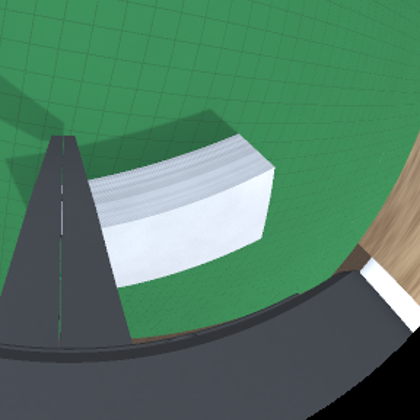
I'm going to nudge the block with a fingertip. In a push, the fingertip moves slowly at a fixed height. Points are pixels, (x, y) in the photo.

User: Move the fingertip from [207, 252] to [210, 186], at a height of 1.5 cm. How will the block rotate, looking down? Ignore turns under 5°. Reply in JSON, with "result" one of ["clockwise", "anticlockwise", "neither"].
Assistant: {"result": "anticlockwise"}

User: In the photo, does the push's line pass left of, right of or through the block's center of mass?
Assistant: Right of it

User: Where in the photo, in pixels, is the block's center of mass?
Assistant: [168, 220]

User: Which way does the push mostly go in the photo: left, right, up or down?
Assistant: up
